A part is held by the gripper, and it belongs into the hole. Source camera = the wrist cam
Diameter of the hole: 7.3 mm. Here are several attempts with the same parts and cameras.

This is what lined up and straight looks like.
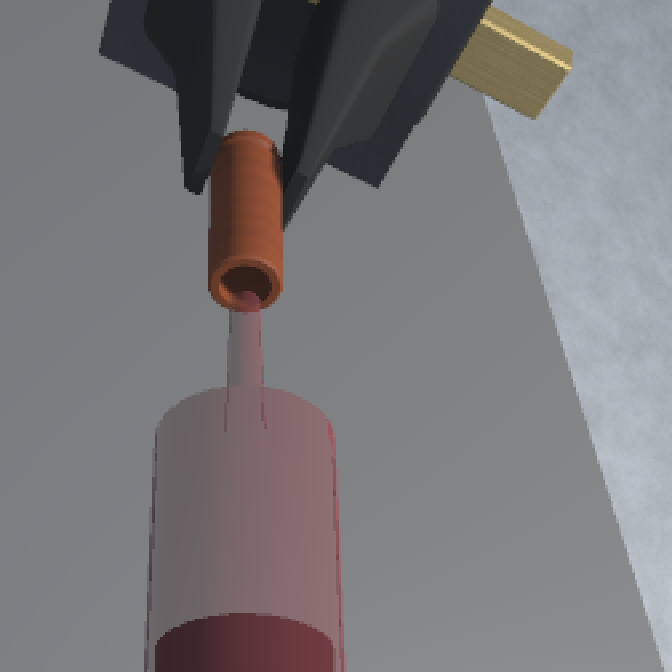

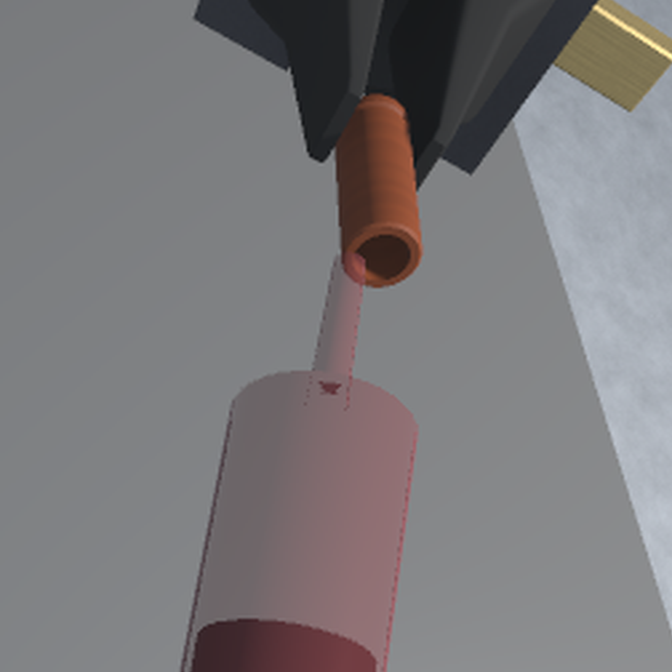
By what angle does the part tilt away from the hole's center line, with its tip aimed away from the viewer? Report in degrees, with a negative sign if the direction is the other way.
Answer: -7
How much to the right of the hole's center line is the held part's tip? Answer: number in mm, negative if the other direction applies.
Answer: -4.1
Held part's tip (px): [349, 263]
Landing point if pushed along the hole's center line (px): [349, 257]

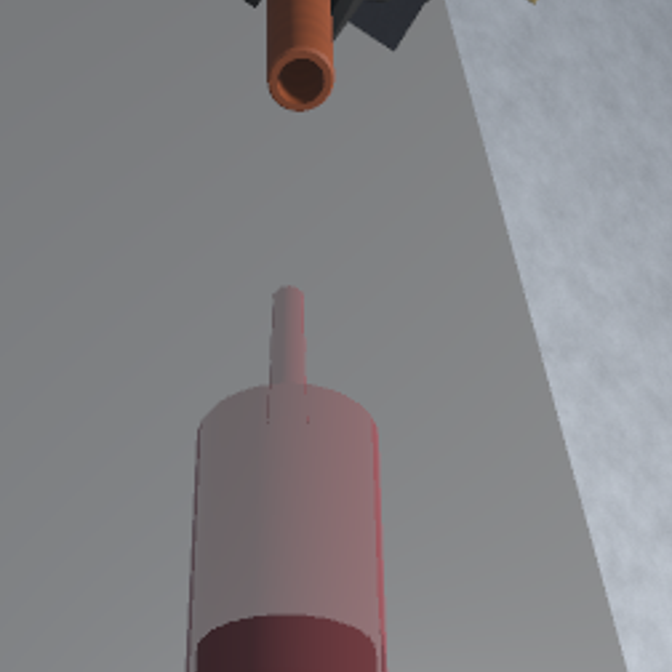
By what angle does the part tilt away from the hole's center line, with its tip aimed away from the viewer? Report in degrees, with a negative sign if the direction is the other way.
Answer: -1
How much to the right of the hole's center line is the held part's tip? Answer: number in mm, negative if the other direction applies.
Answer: -2.6
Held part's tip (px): [288, 297]
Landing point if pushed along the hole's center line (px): [283, 75]

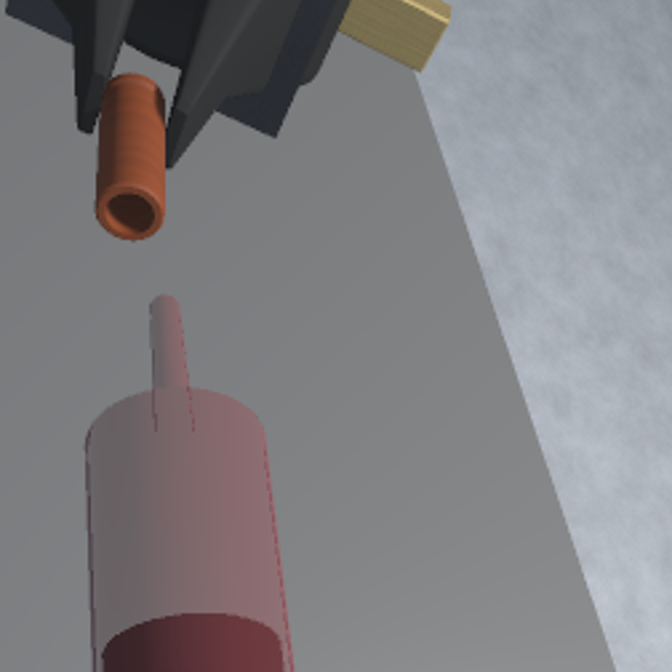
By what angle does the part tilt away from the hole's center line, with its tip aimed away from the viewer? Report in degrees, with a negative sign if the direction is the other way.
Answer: +1
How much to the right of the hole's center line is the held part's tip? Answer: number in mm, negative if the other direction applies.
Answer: +5.2
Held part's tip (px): [164, 306]
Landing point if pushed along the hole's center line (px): [165, 188]
